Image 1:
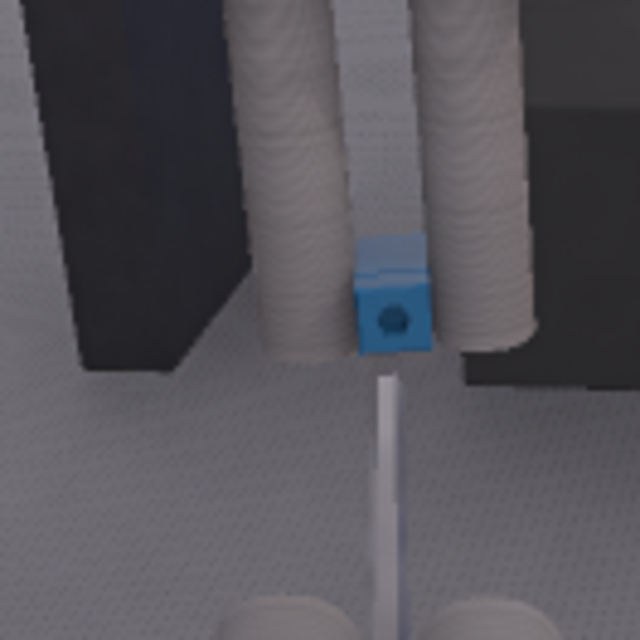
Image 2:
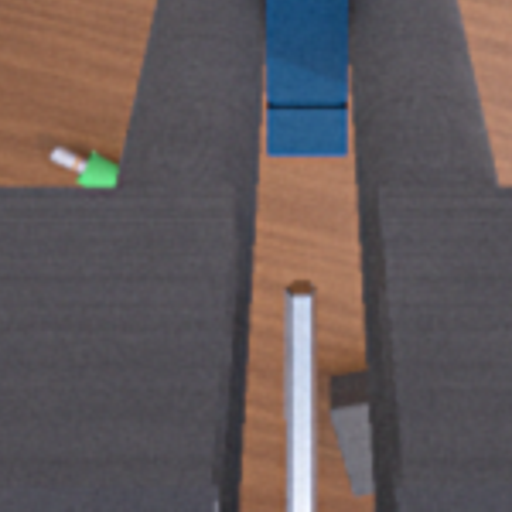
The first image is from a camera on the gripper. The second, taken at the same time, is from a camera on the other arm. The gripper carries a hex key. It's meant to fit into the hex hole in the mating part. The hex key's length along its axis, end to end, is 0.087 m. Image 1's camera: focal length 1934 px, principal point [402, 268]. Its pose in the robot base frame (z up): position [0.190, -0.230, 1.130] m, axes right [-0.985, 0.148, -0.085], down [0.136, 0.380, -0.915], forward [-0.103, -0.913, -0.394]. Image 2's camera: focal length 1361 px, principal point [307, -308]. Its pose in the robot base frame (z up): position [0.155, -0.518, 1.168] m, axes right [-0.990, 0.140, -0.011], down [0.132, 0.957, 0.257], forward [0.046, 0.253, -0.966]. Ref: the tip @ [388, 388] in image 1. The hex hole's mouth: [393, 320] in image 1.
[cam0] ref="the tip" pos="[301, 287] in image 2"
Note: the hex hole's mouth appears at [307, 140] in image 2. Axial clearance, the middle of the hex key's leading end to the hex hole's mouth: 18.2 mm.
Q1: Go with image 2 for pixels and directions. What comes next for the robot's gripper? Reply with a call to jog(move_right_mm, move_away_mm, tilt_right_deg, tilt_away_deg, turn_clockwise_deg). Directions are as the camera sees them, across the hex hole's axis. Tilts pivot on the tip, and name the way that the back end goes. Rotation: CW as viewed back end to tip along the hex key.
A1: jog(0.6, -1.7, 0, -3, -1)
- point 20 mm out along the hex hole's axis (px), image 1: [392, 378]
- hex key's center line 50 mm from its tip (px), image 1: [386, 625]
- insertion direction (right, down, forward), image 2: [0.00, -0.99, -0.14]
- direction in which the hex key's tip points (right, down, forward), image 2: [0.00, -0.98, -0.19]
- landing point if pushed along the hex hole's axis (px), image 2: [301, 133]
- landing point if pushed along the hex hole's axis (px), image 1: [389, 334]
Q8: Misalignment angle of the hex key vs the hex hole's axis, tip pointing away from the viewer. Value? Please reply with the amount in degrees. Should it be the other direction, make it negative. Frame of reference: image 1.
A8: -3
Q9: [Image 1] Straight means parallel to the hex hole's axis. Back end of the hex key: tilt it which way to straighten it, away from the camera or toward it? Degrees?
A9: Toward the camera, 3°
